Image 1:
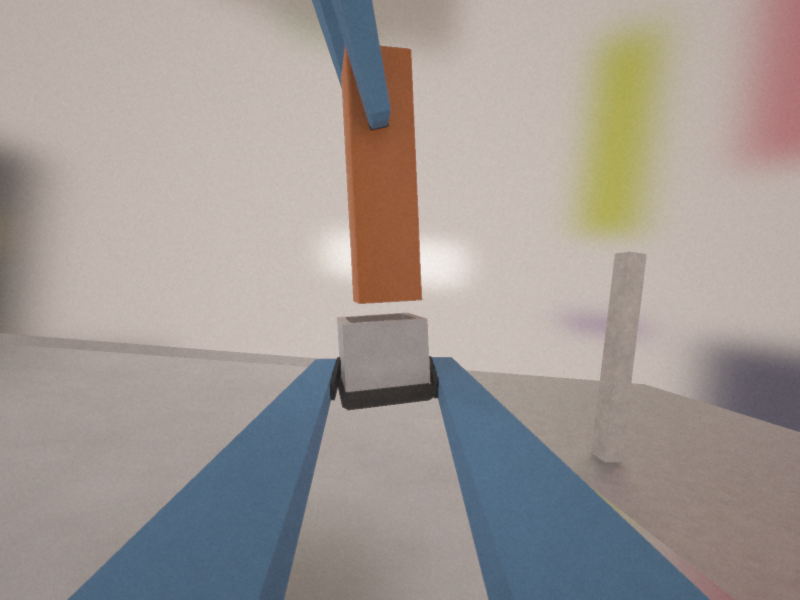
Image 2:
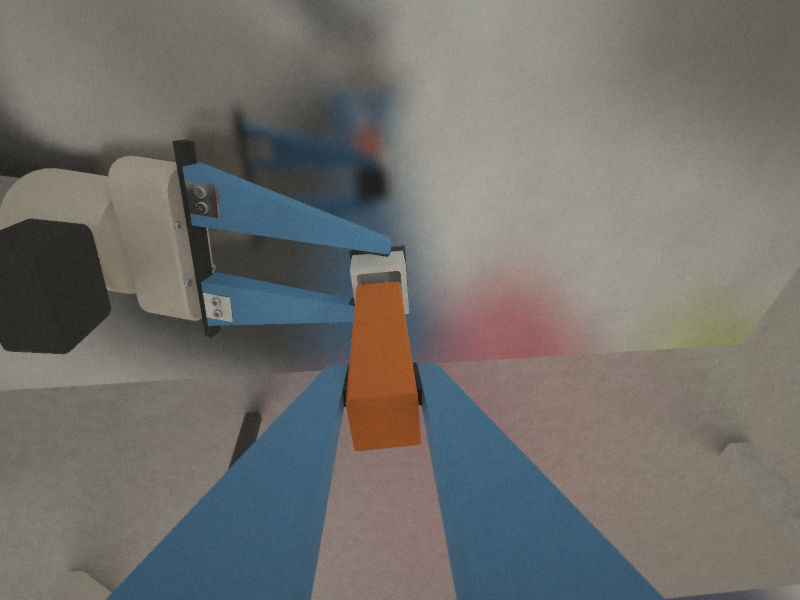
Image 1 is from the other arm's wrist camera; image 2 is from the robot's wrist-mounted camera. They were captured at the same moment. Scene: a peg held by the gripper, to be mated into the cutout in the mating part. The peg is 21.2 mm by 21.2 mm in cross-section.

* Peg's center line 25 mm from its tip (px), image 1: (382, 229)
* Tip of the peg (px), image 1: (385, 300)
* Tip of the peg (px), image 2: (380, 302)
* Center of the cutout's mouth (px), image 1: (378, 317)
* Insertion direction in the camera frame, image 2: [-0.06, -0.45, 0.89]

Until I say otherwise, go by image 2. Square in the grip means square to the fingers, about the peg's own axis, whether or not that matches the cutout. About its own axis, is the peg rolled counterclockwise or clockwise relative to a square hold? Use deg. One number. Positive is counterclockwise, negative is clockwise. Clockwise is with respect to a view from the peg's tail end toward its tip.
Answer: 5.1
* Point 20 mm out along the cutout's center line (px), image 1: (375, 260)
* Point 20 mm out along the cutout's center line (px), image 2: (381, 311)

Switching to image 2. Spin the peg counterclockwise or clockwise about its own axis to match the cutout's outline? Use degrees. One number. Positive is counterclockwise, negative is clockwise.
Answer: 0.0
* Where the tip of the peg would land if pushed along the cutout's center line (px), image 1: (386, 317)
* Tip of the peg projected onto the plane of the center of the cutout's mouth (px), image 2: (380, 297)
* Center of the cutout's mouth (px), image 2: (380, 292)

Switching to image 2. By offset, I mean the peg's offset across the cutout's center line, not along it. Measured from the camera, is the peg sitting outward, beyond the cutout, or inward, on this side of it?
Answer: Outward
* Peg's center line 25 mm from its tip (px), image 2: (381, 328)
